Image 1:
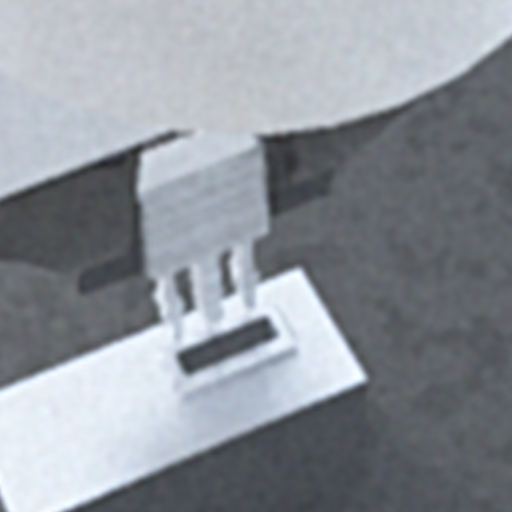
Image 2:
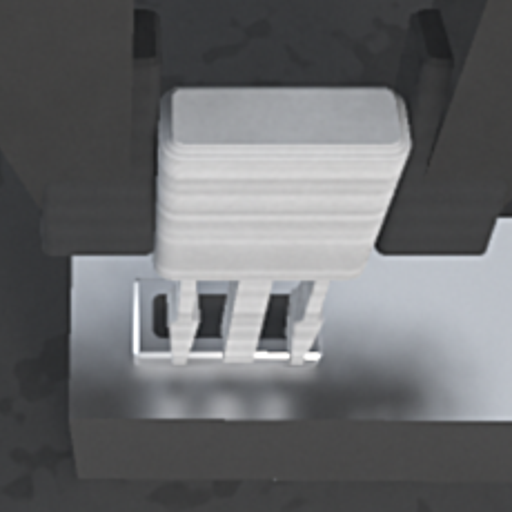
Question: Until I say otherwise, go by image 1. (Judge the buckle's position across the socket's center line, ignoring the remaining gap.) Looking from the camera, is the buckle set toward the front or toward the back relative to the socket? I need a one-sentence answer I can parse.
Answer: It is set toward the back.
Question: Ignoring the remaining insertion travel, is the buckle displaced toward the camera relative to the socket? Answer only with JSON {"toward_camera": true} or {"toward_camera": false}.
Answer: {"toward_camera": false}
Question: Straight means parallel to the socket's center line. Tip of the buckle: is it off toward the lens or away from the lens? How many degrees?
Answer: Away from the lens, 6°
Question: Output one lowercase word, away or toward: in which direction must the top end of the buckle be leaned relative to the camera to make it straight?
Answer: away
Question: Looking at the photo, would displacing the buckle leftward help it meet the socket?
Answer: No
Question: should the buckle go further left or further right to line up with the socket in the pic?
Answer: further right
